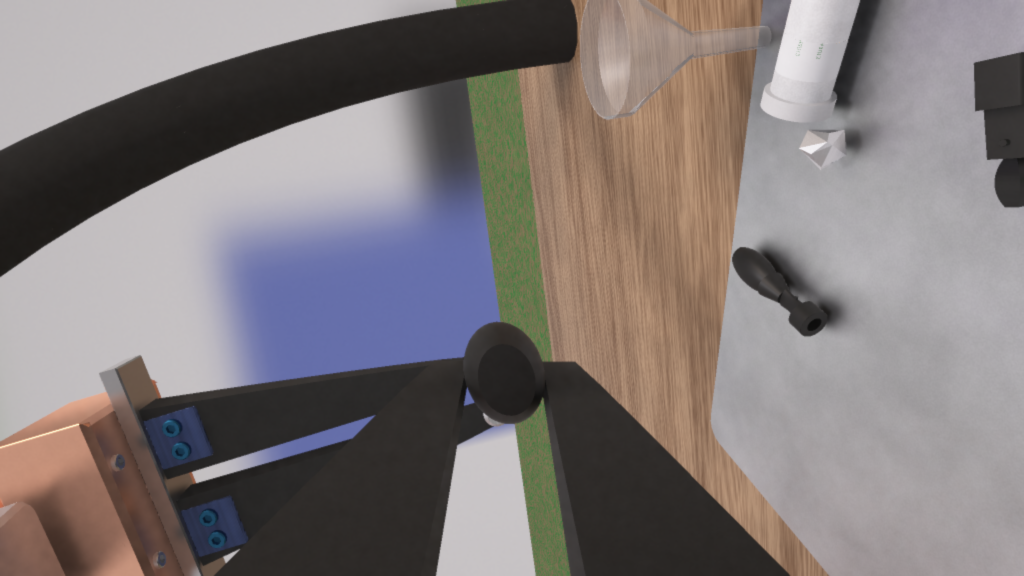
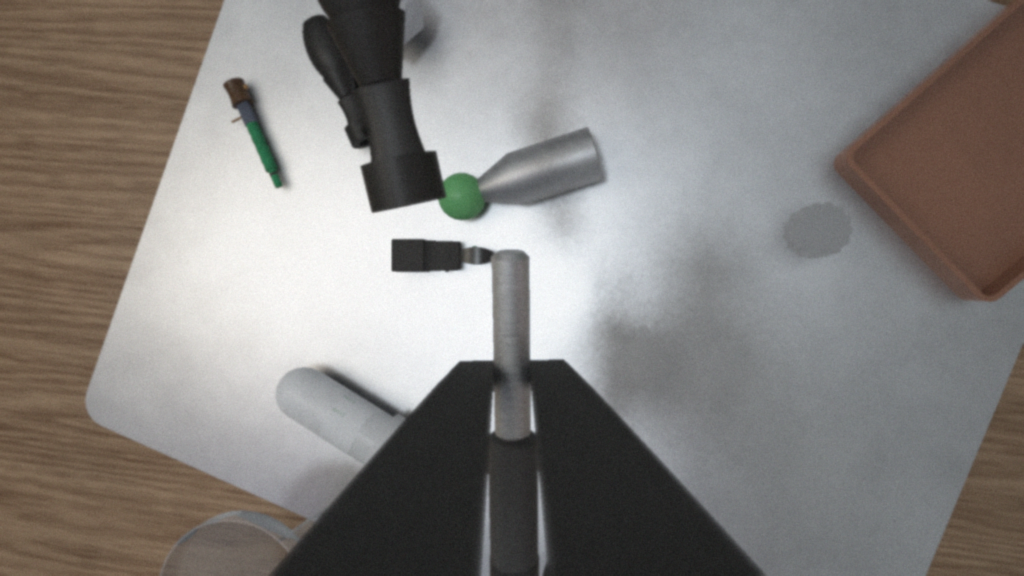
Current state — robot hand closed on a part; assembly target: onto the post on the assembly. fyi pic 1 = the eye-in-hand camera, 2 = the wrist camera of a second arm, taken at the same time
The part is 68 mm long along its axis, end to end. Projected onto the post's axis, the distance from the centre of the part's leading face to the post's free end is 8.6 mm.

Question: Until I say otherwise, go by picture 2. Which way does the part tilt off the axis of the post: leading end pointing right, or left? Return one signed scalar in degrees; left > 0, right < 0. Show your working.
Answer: Leading end at [409, 205]
30 mm back along its center line: [375, 57]
If it were straight, that would be at [401, 52]
The difference has a component of 28.4 px left
At about 5.11 px/mm, that's 28.4 / 5.11 = 5.6 mm
Its rear end leans asin(5.6 / 30) = 11° that way, so its leading end points right
Answer: -11
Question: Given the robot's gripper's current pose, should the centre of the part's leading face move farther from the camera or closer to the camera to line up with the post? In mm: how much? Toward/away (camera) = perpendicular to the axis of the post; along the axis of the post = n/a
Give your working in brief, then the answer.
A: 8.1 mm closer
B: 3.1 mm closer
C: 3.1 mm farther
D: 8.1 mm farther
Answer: Picture 2: leading end at [409, 205], post at [510, 251]
Picture 1: leading end at [497, 353], post at [496, 415]
Let g be the gap along the axis, d the offset away from picture 2's camera, and s the offset to the right in picture 2
s ≈ -20.2 mm
In picture 2 it looks 9.7 mm out along the axis: 0.98 g + 0.18 d + 0.01 s = 9.7
In picture 1 it looks -0.4 mm across the axis (right is positive): 0.92 d + 0.39 s = -0.4
Solving: g = 8.6 mm, d = 8.1 mm
Answer: A
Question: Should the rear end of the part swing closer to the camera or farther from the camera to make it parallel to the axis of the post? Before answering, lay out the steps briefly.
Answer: If it were straight, the part would be seen about 84° from end-on
It's seen about 91° from end-on
Its rear end leans 91 - 84 = 7° farther from the camera, so its leading end points closer to the camera
Answer: closer
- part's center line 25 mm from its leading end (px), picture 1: [500, 360]
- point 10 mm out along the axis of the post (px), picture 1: [496, 428]
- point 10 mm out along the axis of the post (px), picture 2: [509, 201]
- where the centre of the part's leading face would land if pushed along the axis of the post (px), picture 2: [411, 246]
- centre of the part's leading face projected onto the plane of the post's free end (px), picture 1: [497, 345]
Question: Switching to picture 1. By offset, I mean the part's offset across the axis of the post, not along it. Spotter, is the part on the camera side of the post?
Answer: Yes
